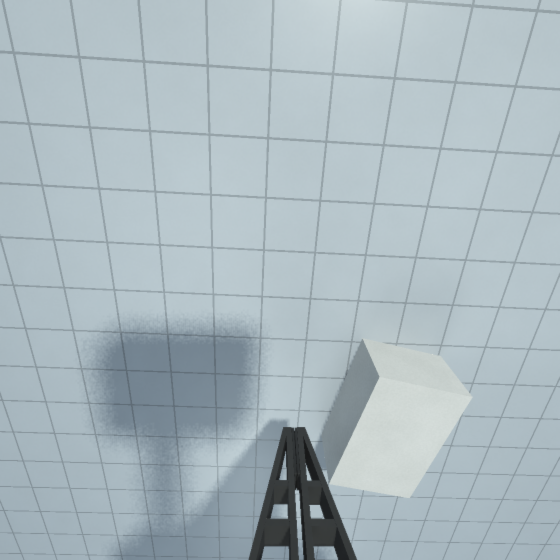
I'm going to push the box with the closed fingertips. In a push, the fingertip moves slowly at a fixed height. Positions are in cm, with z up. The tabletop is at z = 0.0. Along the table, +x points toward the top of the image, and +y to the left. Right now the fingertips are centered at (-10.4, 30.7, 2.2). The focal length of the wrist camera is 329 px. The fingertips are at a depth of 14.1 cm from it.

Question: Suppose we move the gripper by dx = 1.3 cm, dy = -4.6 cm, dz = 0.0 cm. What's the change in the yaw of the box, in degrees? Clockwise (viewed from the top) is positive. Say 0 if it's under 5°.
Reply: 28
